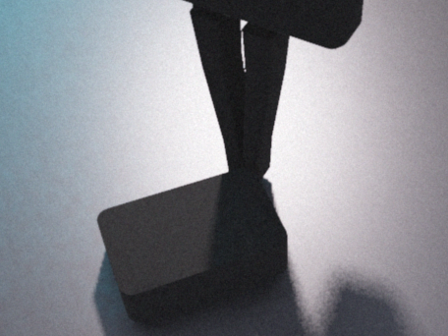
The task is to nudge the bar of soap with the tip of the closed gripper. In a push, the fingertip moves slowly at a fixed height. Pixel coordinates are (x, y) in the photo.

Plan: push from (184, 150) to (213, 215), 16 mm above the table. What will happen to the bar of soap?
It slides, and turns clockwise by about 25° (seen from above).
